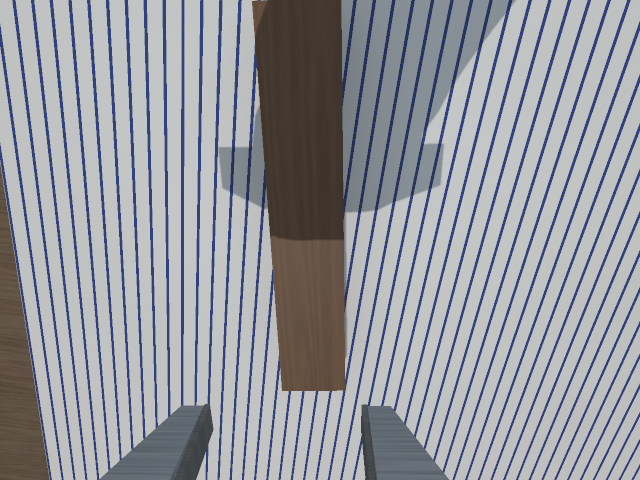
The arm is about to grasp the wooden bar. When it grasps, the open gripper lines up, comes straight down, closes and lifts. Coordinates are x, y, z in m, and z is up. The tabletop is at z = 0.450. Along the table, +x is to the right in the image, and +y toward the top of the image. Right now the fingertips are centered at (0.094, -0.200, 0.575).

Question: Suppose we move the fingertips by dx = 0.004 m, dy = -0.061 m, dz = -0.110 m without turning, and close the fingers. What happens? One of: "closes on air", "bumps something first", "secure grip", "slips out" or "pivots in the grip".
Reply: secure grip

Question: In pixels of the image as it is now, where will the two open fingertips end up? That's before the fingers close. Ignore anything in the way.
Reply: (278, 357) and (351, 357)

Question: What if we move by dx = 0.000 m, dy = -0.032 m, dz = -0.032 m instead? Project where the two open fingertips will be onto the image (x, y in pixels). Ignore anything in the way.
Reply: (241, 417) and (352, 418)

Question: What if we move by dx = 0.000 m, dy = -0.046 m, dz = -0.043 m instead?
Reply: (249, 423) and (350, 424)
